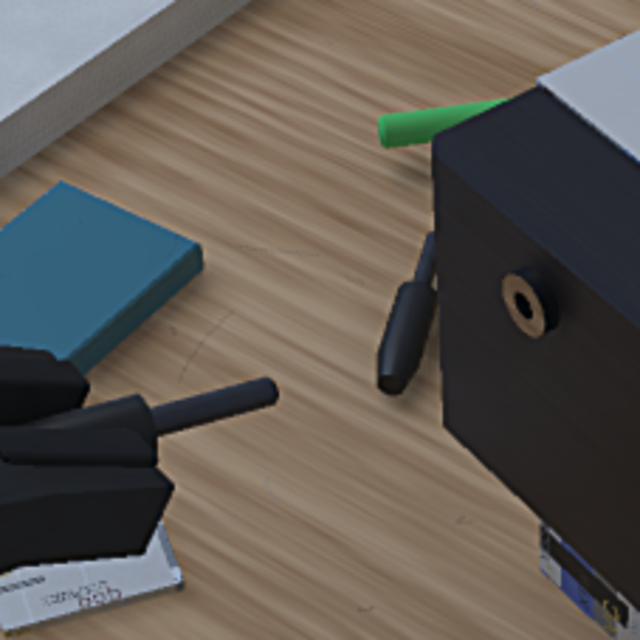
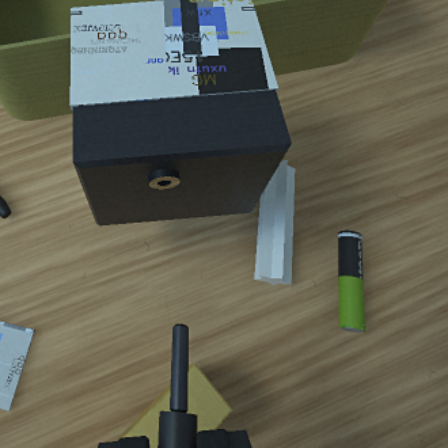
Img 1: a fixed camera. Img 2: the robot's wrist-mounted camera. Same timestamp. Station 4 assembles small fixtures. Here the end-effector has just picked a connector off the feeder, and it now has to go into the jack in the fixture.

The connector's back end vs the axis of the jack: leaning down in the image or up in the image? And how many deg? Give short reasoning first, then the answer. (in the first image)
Tip at (274, 389)
10 mm back along its center line: (203, 409)
If it were straight, that would be at (209, 422)
The difference has a component of 15.1 px up in the image
At about 7.74 px/mm, that's 15.1 / 7.74 = 2.0 mm
Its back end leans asin(2.0 / 10) = 12° that way, so its tip points down in the image
Answer: up, 12°
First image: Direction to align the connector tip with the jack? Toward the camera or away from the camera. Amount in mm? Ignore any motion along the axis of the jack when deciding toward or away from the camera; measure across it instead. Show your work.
The first image: tip at (274, 389), jack at (523, 305)
The second image: tip at (180, 325), jack at (164, 183)
Let g be the gap along the axis, d the offset away from the first image's camera, and s the offset downward in the first image
s ≈ -5.3 mm
In the first image it looks 34.0 mm out along the axis: 0.9 g + 0.44 d = 34.0
In the second image it looks -0.1 mm across the axis (right is positive): -0.71 d + 0.7 s = -0.1
Solving: g = 40.3 mm, d = -5.1 mm
Answer: away, 5.1 mm
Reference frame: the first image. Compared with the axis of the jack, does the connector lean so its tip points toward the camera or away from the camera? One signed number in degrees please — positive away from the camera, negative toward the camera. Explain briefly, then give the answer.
If it were straight, the connector would be seen about 69° from end-on
It's seen about 71° from end-on
Its back end leans 71 - 69 = 2° away from the camera, so its tip points toward the camera
Answer: -2
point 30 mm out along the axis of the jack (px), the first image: (346, 397)
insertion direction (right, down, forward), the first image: [0.79, -0.44, 0.43]
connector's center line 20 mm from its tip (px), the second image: (178, 424)
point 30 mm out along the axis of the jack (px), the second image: (176, 285)
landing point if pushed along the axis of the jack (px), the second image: (163, 173)
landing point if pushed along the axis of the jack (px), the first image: (520, 263)
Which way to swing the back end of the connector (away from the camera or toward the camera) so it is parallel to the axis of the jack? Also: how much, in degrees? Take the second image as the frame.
away, 7°
